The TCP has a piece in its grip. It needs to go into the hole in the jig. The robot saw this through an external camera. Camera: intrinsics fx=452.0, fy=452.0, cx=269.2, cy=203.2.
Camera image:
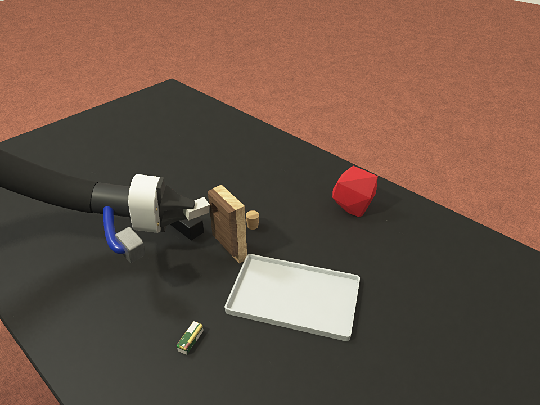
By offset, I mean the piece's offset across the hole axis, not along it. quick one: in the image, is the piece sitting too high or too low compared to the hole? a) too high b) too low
a

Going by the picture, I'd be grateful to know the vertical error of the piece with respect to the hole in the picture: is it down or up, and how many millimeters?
Up, 14 mm

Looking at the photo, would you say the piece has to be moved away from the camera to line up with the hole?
No

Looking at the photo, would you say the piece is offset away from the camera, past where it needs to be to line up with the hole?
Yes
